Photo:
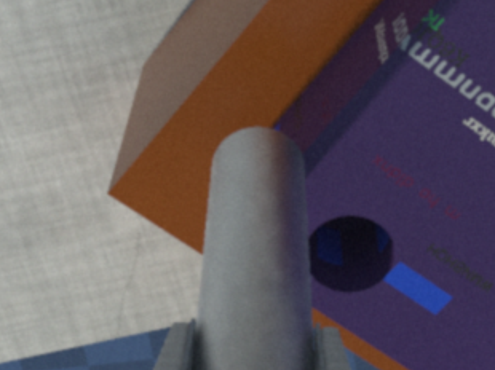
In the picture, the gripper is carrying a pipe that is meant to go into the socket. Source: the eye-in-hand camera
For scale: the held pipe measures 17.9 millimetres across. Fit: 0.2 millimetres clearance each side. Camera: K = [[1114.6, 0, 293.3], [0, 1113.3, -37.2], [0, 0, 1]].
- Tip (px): [258, 168]
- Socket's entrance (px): [349, 254]
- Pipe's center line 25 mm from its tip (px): [256, 241]
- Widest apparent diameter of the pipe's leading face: 92 px
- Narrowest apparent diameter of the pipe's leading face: 80 px
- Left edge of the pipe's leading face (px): [212, 169]
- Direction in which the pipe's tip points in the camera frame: [-0.02, -0.33, 0.94]

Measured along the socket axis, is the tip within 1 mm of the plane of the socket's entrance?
Yes
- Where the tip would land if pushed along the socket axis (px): [258, 167]
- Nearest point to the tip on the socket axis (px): [349, 255]
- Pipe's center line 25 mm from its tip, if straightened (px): [254, 242]

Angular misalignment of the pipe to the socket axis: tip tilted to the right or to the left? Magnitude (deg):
1° left

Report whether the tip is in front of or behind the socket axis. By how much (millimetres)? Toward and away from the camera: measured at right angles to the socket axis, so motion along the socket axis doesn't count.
21 mm in front

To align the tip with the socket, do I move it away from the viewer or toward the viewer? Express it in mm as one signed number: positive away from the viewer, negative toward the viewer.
21

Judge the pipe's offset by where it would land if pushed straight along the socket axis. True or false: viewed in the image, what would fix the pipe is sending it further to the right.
True

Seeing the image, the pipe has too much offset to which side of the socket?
The left
